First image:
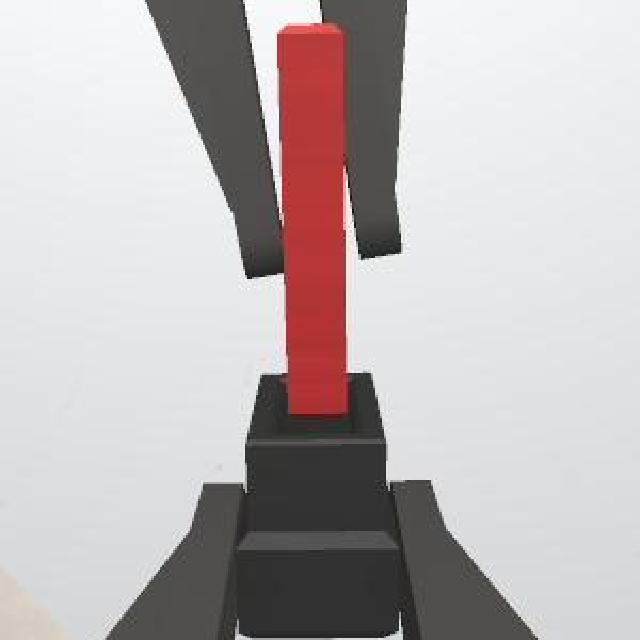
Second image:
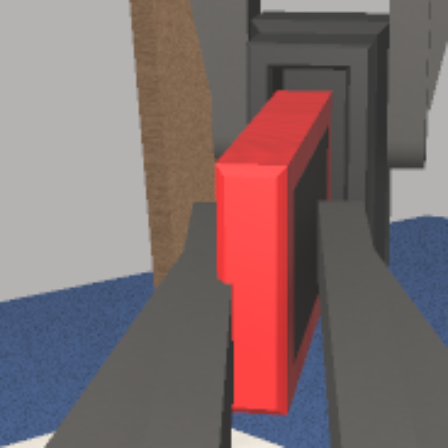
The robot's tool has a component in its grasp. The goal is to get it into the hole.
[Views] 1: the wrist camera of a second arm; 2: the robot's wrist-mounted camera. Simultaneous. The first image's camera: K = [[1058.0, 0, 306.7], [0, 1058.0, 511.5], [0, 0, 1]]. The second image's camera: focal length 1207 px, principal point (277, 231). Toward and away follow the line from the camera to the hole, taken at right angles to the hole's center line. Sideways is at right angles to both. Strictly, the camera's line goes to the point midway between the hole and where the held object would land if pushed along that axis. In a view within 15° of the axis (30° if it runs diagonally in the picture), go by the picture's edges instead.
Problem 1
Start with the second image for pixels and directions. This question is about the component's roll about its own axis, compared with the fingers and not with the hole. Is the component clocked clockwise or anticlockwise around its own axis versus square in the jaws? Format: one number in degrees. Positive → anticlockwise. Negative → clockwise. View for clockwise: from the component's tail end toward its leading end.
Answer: 0
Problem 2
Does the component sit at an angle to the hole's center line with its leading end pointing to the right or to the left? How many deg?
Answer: 0°
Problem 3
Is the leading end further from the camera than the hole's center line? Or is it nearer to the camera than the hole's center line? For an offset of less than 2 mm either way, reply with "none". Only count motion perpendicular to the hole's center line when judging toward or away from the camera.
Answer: none
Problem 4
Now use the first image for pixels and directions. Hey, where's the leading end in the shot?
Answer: (317, 395)
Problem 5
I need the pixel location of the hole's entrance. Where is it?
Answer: (316, 402)
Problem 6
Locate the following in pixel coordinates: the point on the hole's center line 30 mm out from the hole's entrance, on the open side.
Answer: (312, 146)
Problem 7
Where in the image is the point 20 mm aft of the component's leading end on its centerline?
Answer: (314, 230)
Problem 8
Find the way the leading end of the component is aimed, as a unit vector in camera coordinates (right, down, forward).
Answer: [0.02, 0.94, 0.34]
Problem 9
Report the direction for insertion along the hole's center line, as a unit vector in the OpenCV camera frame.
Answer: [0.02, 0.94, 0.34]
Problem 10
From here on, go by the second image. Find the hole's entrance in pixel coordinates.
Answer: (307, 177)
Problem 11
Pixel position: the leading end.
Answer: (305, 187)
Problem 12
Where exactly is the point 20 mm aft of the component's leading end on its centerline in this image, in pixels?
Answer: (282, 232)
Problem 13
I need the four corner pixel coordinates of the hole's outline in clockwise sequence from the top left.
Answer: (271, 69), (345, 71), (342, 281), (272, 278)
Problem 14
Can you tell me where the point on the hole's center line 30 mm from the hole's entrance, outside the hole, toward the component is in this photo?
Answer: (269, 247)
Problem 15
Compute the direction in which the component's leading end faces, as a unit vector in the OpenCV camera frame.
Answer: [0.15, -0.28, 0.95]
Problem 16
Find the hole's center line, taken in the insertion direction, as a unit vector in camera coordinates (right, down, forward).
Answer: [0.15, -0.28, 0.95]
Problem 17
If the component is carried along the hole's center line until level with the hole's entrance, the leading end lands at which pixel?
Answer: (305, 186)
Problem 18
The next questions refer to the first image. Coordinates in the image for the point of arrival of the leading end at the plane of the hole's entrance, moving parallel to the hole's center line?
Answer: (317, 400)
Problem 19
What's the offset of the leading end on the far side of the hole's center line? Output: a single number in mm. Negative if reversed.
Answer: 1
